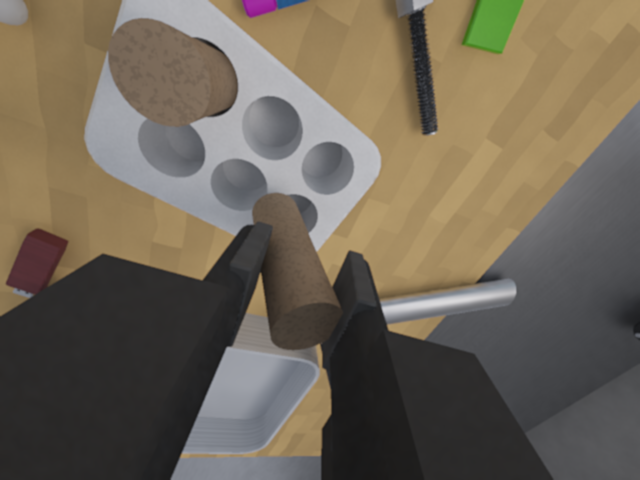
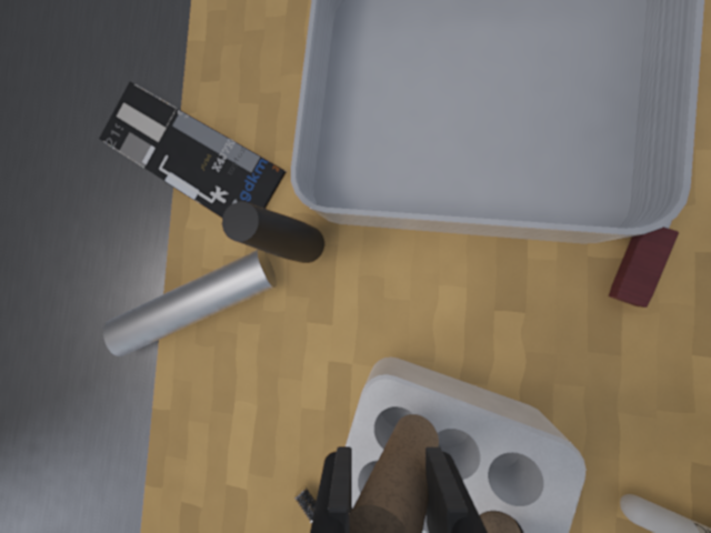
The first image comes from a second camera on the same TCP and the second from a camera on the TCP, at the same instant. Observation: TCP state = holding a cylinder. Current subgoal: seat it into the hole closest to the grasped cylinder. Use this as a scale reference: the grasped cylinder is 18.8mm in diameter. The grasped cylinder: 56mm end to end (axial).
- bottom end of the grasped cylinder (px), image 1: x=275, y=213
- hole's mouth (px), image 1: x=293, y=217
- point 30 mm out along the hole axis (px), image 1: x=297, y=257
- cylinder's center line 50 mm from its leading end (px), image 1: x=303, y=309
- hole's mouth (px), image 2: x=397, y=431
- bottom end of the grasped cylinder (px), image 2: x=416, y=437
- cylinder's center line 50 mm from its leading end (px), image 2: x=384, y=529
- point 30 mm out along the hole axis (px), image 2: x=393, y=479
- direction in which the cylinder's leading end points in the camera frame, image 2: [0.35, 0.10, 0.93]
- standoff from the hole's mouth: 2 mm
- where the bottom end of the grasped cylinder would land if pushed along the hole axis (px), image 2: x=416, y=434
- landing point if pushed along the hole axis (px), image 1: x=275, y=211

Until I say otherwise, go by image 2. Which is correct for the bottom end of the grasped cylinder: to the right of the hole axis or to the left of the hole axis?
right

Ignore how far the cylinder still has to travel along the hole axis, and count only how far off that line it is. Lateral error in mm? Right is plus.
8 mm

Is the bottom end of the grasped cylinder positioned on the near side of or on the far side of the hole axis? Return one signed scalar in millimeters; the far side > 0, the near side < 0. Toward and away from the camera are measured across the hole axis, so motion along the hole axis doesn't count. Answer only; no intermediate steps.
0

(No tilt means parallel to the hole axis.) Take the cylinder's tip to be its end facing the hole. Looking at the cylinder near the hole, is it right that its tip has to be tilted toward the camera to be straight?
Yes

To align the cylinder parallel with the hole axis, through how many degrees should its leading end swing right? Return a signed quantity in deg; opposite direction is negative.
-10.6

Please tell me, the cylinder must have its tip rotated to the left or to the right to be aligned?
To the left.

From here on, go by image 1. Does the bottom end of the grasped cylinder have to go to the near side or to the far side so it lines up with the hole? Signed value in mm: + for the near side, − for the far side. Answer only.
-3

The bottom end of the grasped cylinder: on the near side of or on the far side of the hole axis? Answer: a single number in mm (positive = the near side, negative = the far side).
3

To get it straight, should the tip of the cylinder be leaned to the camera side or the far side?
Lean it 5.5° to the far side.

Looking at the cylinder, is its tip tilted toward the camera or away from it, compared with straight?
toward
